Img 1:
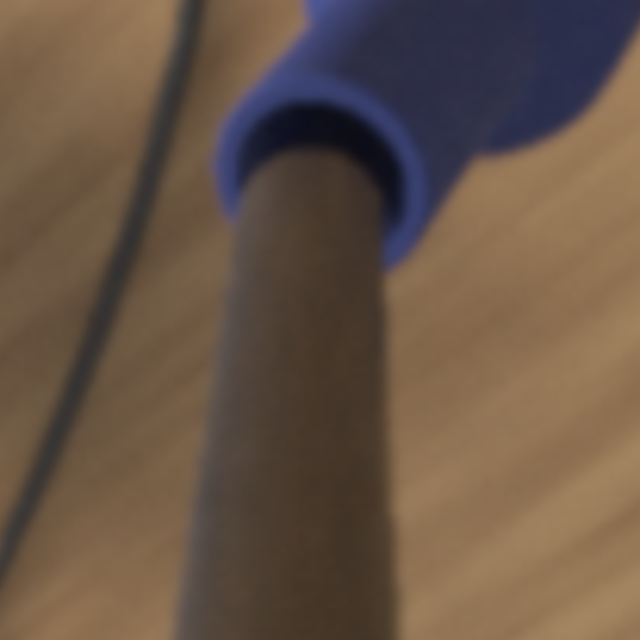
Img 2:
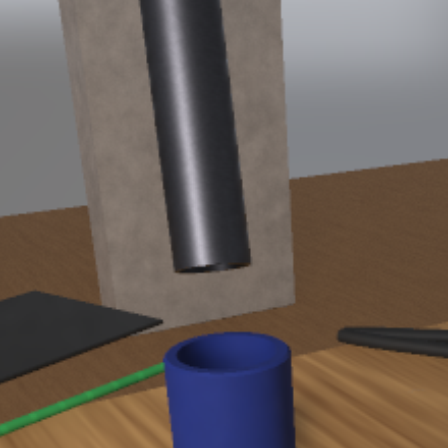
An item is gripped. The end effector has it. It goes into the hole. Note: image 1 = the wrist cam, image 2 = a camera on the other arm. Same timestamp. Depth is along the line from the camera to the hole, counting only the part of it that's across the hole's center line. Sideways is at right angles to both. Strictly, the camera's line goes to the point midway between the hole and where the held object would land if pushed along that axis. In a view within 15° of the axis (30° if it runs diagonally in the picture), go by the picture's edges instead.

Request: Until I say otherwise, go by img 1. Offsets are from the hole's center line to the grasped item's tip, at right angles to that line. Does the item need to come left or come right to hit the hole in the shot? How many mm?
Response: Left, 1.1 mm

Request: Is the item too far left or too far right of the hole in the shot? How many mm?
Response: Right, 1.1 mm

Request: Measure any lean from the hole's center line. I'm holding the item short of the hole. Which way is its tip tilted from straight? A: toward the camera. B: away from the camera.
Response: B

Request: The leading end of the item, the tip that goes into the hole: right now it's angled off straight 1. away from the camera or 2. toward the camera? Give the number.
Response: 1

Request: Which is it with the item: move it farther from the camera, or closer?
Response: Move it farther from the camera, 3.2 mm.

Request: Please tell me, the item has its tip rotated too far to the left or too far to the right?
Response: Too far to the left.
